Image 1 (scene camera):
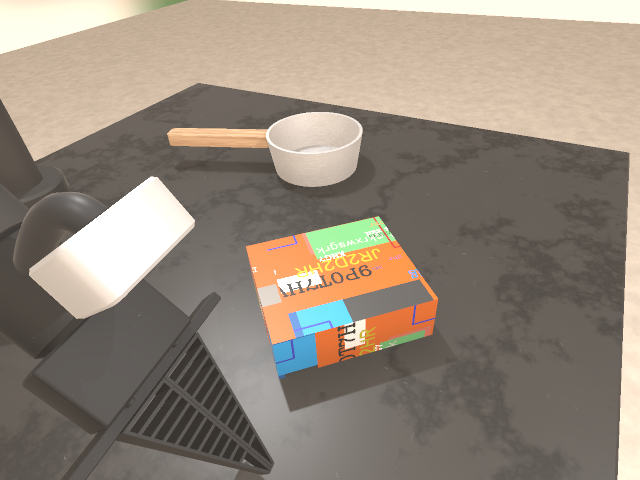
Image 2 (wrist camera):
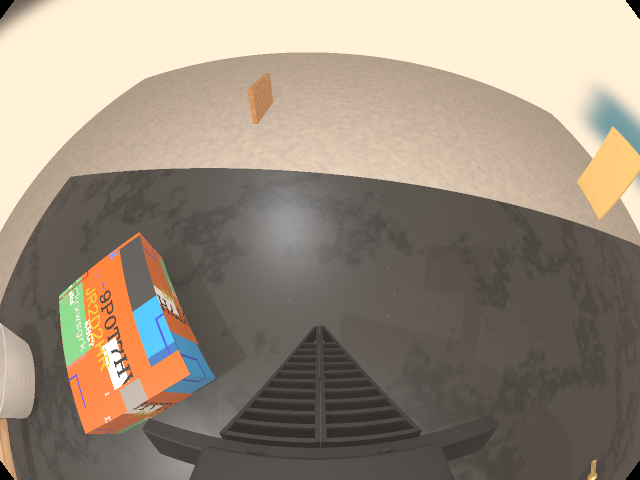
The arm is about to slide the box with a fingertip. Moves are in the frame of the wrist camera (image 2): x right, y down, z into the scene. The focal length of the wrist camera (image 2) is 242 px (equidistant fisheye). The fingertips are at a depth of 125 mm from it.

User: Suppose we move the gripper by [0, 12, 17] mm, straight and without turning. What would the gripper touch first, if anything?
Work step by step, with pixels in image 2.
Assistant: Path of the gripper's tip: [319, 332] to [319, 339]
Height above the table: 32 mm to 11 mm
Nothing is in the way.
Answer: Nothing
